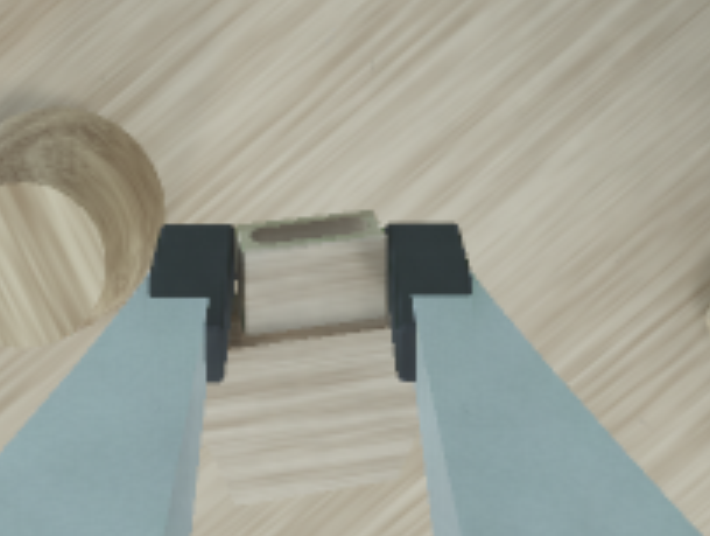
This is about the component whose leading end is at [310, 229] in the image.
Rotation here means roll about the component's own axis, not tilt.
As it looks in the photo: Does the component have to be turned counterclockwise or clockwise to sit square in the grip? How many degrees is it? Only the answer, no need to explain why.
12° clockwise
